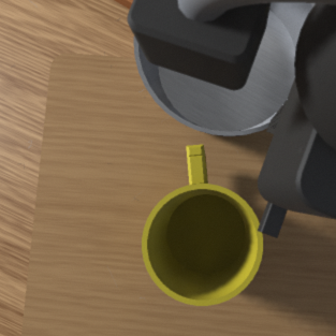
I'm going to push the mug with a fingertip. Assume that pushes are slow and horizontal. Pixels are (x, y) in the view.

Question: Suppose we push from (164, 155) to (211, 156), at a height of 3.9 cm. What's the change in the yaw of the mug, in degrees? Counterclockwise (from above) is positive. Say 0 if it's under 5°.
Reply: -24
